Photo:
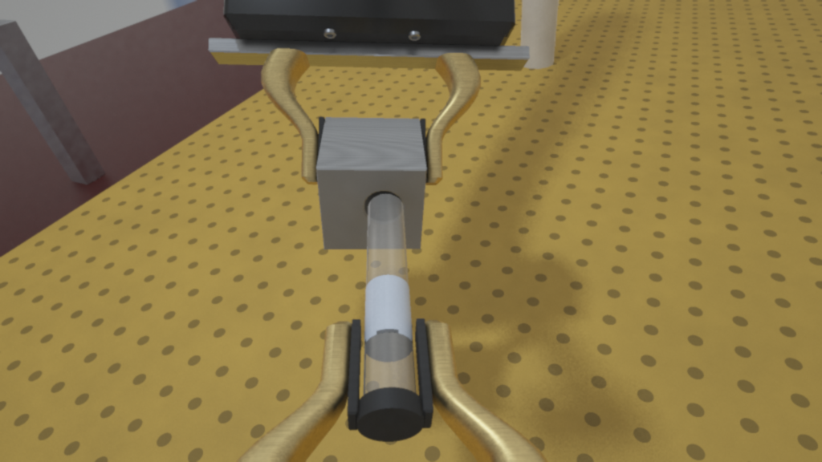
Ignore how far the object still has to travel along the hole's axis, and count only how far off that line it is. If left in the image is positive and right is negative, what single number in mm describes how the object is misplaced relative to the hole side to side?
-1 mm

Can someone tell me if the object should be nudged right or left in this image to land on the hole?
It should be nudged left.

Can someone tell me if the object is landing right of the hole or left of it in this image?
It's landing right of it.

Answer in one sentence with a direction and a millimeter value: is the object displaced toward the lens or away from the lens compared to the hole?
It is displaced 6 mm toward the lens.

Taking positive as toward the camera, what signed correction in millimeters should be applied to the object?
-6 mm
